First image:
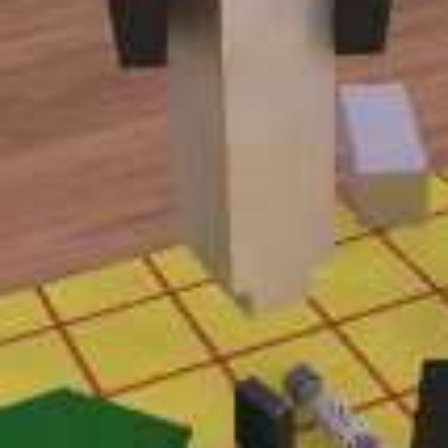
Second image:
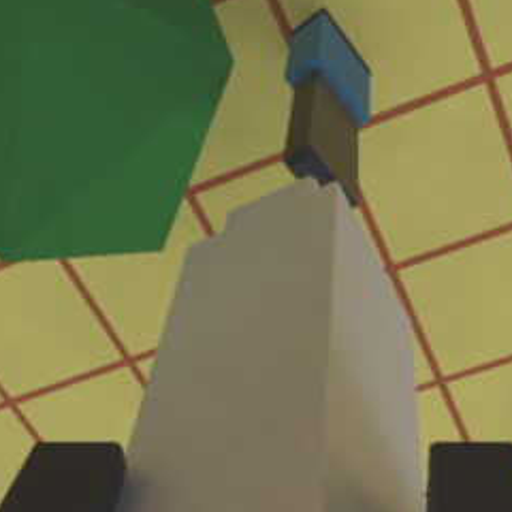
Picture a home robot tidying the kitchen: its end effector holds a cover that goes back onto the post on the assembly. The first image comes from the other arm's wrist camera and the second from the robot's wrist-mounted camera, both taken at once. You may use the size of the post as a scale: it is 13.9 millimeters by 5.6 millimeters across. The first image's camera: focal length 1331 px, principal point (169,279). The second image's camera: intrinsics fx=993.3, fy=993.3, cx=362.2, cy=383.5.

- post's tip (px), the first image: (263,391)
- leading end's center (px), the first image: (254,282)
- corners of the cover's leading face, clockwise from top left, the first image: (199,265), (257,246), (312,300), (250,322)
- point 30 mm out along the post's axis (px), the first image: (260,275)
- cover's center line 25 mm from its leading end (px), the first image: (251,176)
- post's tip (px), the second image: (320,187)
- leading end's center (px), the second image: (304,257)
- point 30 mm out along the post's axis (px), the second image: (313,276)
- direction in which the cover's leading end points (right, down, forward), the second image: [0.00, -0.59, 0.81]
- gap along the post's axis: 27.2 mm
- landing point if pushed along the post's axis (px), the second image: (312,178)
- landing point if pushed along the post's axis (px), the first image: (257,386)
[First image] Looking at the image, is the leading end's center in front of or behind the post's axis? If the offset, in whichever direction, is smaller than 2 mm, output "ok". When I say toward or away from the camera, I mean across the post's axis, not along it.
ok
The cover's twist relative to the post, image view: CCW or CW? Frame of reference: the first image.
CW
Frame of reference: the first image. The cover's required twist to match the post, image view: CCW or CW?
CCW
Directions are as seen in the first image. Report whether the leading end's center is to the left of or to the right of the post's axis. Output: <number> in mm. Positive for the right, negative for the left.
-1.4
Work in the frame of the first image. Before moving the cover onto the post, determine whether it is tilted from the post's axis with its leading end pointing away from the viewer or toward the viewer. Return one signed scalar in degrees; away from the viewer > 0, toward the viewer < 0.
0
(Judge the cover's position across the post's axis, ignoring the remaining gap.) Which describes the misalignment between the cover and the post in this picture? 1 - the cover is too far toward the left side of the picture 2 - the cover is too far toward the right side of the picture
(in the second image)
1
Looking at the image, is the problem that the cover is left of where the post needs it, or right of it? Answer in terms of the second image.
It's left of it.
